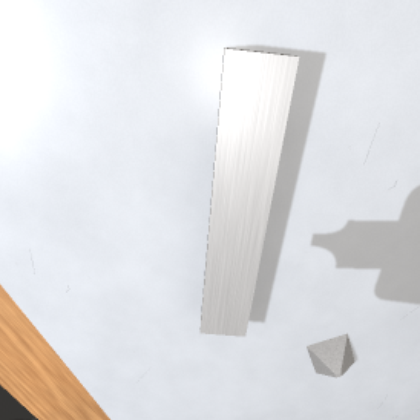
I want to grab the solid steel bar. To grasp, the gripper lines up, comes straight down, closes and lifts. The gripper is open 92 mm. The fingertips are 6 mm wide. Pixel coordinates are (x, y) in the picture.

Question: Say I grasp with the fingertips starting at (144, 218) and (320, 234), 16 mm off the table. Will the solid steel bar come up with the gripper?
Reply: Yes
